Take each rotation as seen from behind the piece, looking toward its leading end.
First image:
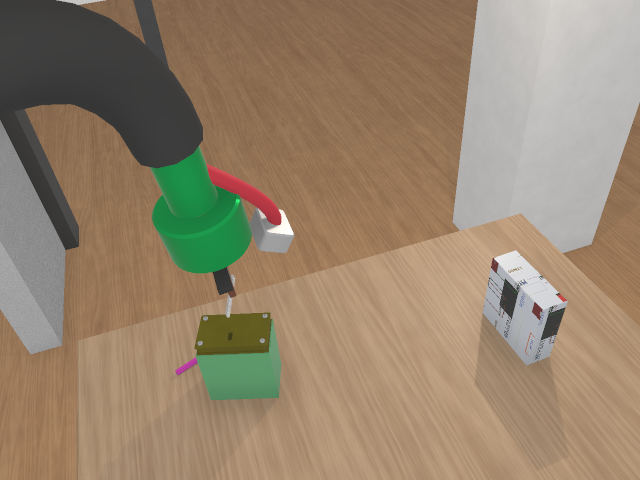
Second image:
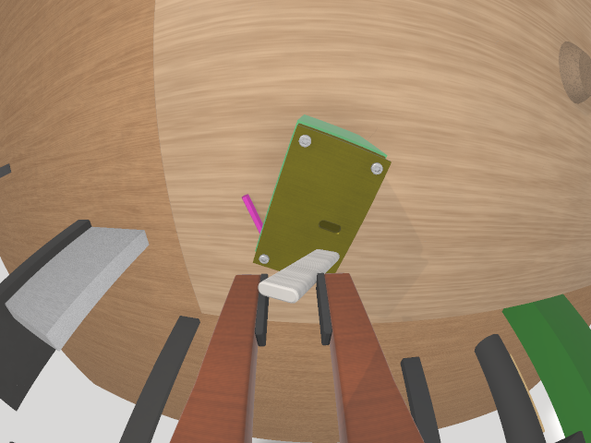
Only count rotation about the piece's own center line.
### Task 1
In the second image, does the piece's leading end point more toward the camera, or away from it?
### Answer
away
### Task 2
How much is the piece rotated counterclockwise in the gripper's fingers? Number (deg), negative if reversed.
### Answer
-6.8
